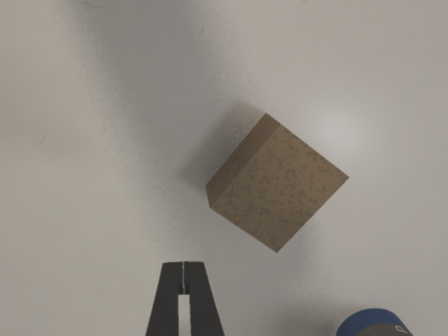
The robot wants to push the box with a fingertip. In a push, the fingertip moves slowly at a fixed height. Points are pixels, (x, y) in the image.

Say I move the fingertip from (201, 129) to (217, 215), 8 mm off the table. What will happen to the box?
It slides, and turns counterclockwise by about 30° (seen from above).
